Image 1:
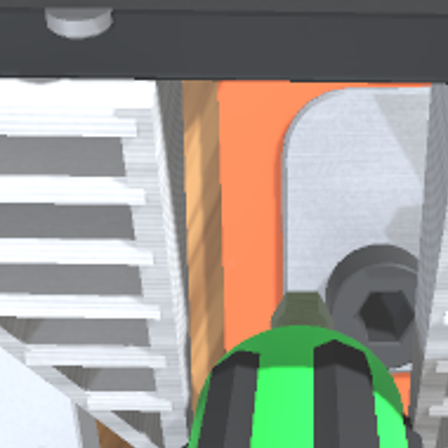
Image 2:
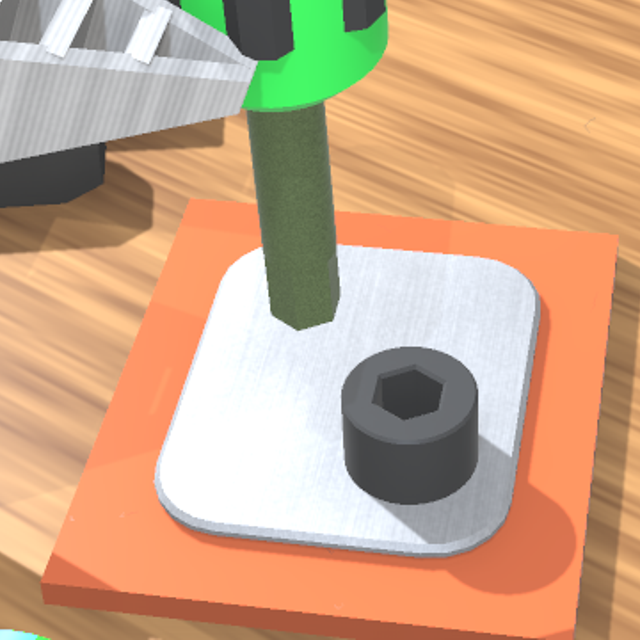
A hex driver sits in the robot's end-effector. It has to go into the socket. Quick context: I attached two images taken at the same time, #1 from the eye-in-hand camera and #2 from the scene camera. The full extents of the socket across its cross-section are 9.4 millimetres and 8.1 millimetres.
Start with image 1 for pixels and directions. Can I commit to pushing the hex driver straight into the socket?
Not yet. Swing the hex driver's rear end 3° right, pivoting on its leading end. Shift the hex driver 12 mm right and 12 mm farther from the camera. Then push it straight in.
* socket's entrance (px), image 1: (385,318)
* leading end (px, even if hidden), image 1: (301,316)
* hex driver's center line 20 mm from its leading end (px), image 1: (300,365)
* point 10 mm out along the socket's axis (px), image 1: (391,339)
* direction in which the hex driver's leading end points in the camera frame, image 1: [0.02, -0.44, 0.90]
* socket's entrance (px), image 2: (409,391)
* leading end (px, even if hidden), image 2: (306,308)
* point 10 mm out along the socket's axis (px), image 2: (408,334)
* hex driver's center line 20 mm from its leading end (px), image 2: (292,178)
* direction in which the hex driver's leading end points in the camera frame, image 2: [0.04, 0.81, 0.59]
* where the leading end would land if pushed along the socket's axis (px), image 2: (316,466)
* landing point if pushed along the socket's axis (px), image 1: (294,261)
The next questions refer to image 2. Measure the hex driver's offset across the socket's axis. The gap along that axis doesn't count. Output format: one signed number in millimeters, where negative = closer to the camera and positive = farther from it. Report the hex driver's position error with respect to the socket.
-12
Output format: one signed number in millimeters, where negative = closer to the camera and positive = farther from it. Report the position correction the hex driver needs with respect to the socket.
12
